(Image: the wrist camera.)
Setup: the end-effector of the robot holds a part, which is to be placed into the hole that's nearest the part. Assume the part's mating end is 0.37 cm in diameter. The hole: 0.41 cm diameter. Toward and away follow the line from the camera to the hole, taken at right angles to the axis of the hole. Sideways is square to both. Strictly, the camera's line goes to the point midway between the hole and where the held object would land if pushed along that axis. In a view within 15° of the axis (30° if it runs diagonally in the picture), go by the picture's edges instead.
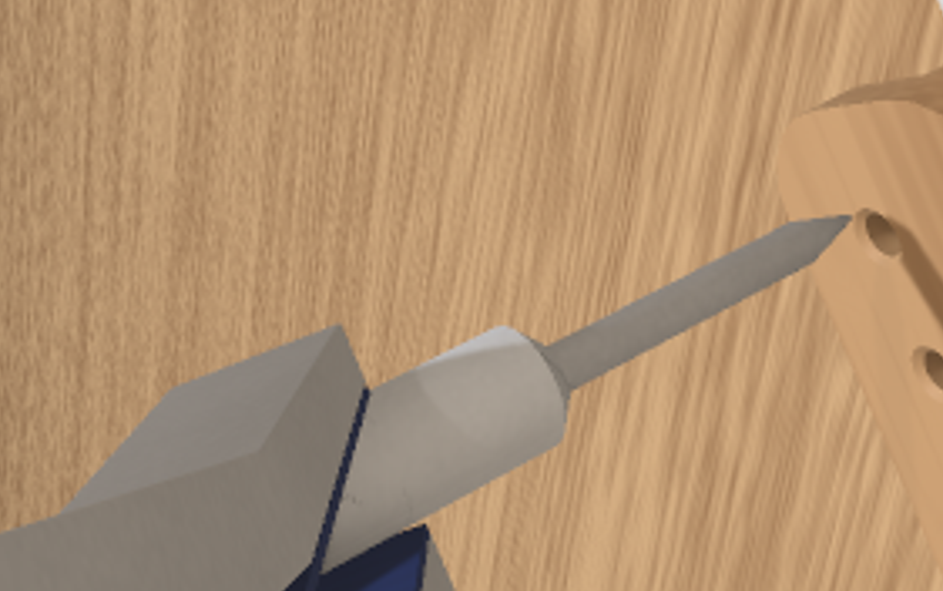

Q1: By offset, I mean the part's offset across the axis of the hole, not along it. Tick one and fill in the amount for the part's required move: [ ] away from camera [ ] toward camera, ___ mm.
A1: Away from camera, 3 mm

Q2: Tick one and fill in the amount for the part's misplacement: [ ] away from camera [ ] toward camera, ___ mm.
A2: Toward camera, 3 mm

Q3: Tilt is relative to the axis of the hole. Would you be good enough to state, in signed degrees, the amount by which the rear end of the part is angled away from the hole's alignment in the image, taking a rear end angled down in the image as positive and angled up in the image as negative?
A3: -1.9°

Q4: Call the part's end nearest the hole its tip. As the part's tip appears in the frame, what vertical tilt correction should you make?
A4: Tip tilted up

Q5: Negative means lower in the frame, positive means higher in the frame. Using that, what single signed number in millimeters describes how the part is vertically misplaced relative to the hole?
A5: +3 mm

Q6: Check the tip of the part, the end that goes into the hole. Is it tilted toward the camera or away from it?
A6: Away from it

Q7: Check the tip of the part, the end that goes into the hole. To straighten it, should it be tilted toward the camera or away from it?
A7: Toward the camera

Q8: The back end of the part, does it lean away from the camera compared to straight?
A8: No
